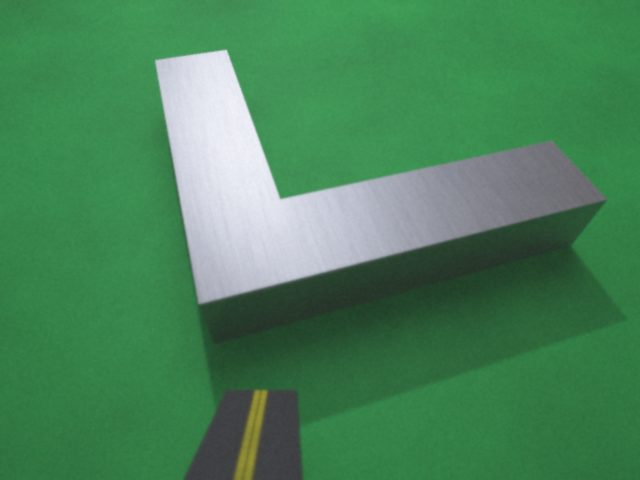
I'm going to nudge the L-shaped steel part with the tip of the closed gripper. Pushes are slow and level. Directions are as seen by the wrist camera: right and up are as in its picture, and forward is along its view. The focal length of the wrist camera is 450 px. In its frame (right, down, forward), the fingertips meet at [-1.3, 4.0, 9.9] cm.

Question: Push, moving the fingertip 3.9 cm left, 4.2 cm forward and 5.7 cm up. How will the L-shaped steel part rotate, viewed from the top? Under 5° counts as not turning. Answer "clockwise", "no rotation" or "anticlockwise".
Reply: clockwise

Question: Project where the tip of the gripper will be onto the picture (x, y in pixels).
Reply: [156, 186]

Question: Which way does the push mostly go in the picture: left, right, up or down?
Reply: up

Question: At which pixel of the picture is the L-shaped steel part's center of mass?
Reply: [315, 195]

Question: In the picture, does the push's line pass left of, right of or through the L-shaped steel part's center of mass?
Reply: Left of it
